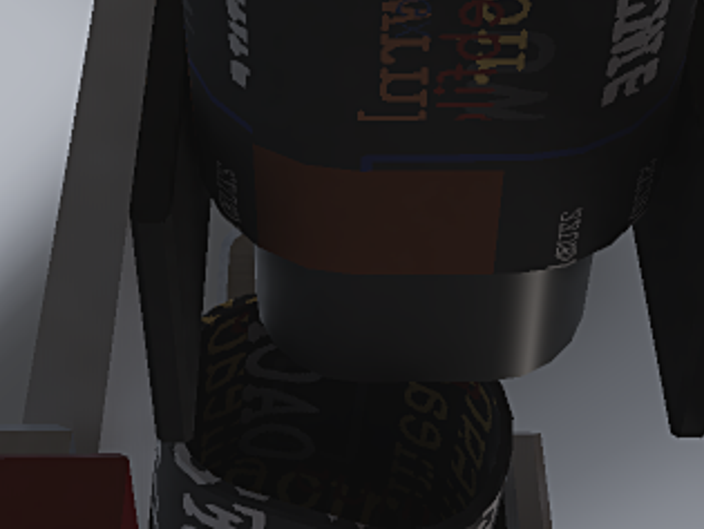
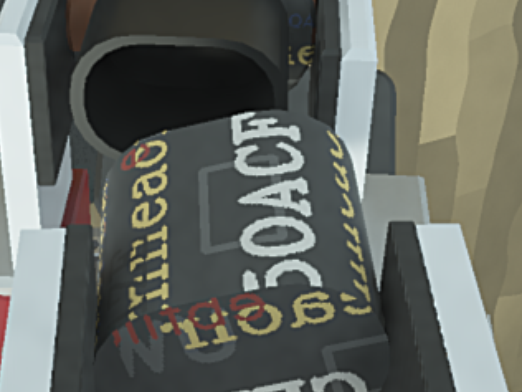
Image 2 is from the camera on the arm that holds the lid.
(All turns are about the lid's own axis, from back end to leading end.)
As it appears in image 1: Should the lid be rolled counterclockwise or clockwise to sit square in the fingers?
counterclockwise
